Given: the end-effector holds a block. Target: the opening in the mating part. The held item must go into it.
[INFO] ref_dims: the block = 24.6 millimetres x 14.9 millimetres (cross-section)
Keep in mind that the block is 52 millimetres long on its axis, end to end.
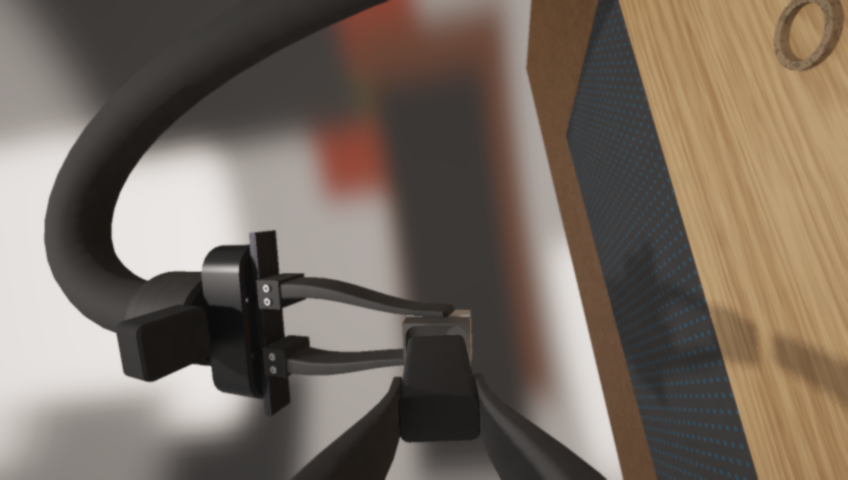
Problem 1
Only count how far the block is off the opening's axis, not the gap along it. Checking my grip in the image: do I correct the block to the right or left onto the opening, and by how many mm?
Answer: Left, 1.0 mm
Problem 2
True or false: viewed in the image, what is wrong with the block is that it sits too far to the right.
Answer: True
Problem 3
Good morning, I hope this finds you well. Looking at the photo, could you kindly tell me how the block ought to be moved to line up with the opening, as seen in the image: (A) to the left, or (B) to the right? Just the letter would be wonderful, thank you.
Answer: A
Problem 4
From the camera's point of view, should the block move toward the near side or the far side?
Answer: Toward the far side.
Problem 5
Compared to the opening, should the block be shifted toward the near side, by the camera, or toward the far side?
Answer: Toward the far side, 6.1 mm.
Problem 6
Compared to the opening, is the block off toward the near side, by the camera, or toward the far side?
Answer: Toward the near side, 6.1 mm.
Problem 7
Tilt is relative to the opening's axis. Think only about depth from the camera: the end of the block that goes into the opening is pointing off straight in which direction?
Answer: Away from the camera
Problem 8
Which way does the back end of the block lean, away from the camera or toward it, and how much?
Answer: Toward the camera, 2 degrees.
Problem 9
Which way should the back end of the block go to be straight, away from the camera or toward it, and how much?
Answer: Away from the camera, 2 degrees.
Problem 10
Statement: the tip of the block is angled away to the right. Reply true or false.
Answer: false
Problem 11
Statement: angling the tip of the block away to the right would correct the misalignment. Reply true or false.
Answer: true
